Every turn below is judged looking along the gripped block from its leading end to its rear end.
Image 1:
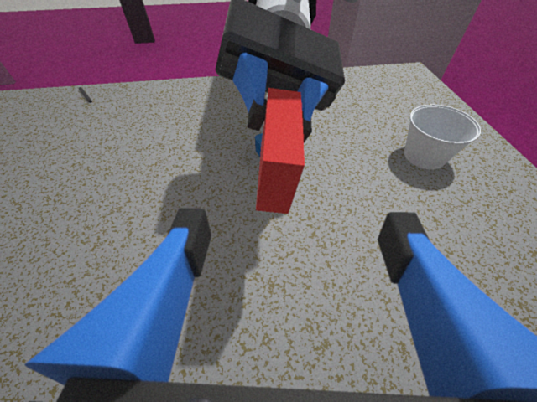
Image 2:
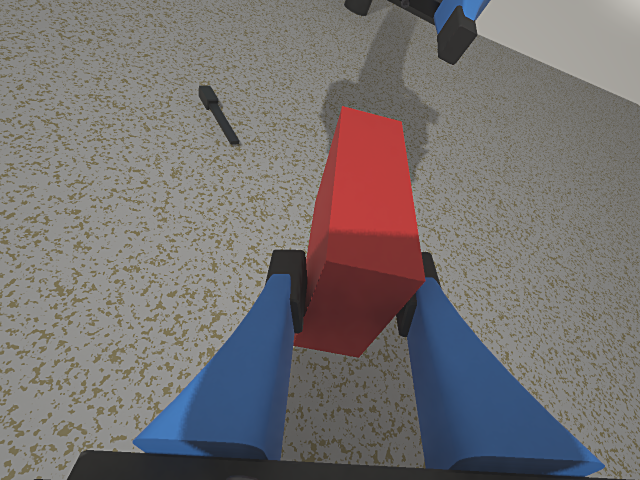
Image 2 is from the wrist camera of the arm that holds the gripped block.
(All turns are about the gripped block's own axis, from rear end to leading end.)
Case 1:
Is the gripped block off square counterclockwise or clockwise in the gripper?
counterclockwise
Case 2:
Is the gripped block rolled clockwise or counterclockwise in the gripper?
counterclockwise
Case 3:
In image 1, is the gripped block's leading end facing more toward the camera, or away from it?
toward
